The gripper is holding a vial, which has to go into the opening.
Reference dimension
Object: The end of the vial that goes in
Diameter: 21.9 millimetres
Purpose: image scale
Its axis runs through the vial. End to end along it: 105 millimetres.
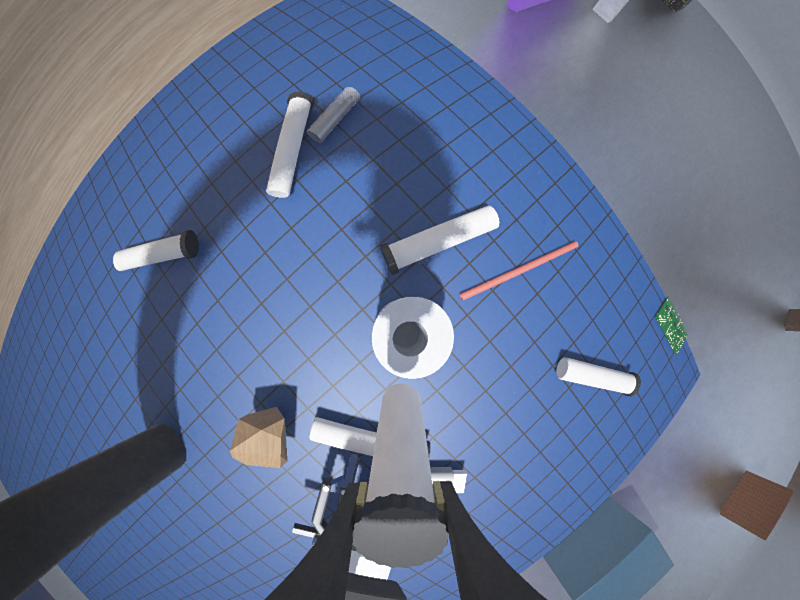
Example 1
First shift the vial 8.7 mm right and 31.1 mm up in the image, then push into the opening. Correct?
Not yet. Swing the vial's back end 4 degrees right and 6 degrees up in the image, pivoting on its tip. Then make that move, and slide it straight in.
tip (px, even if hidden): (401, 400)
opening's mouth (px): (410, 339)
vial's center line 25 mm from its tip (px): (401, 420)
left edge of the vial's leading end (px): (384, 400)
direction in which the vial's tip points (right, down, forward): [0.01, -0.09, 1.00]
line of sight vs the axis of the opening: 8 degrees
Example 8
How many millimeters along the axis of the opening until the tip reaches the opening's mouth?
Unclear from nearly end-on: roughly 37 to 60 mm. A look from the side would help.
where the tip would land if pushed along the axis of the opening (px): (397, 383)
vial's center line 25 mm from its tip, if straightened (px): (404, 415)
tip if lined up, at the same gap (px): (417, 346)
